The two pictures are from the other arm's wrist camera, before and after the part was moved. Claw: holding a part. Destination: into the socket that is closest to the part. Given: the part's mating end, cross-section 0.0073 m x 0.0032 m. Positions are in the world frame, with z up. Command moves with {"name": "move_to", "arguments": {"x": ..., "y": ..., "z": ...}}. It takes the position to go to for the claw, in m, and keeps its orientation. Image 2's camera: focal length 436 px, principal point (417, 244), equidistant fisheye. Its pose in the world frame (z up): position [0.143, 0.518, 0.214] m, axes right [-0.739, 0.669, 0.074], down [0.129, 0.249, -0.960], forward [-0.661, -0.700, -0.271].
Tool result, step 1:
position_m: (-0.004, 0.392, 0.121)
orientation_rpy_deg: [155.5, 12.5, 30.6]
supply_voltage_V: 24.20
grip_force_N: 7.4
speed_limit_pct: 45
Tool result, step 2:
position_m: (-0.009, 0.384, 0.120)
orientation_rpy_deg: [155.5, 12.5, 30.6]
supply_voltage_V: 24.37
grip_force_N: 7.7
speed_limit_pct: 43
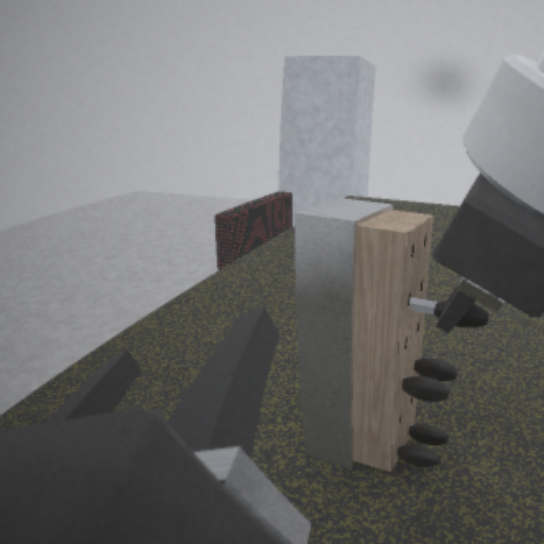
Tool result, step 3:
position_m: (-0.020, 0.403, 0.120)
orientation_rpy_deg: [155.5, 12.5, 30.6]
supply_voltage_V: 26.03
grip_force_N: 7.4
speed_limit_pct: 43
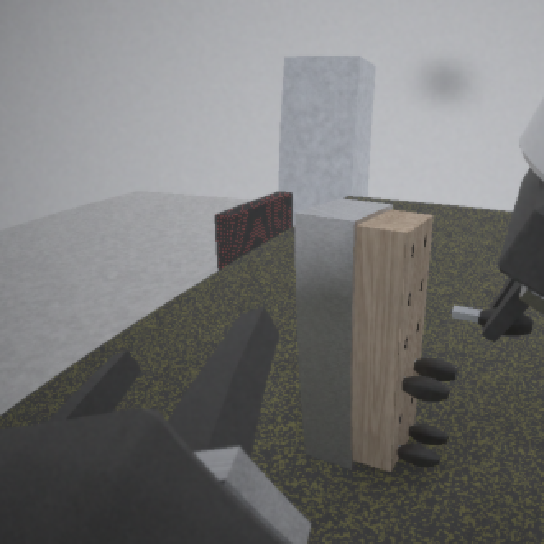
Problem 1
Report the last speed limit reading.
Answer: 43%
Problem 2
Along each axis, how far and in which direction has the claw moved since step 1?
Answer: (-0.016, 0.011, -0.001)
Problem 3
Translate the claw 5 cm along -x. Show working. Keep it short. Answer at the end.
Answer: Now at (-0.020, 0.403, 0.120)
Move by (-0.050, 0.000, 0.000)
x: -0.020 - 0.050 = -0.070
y: 0.403 + 0.000 = 0.403
z: 0.120 + 0.000 = 0.120
Final answer: {"name": "move_to", "arguments": {"x": -0.070, "y": 0.403, "z": 0.120}}
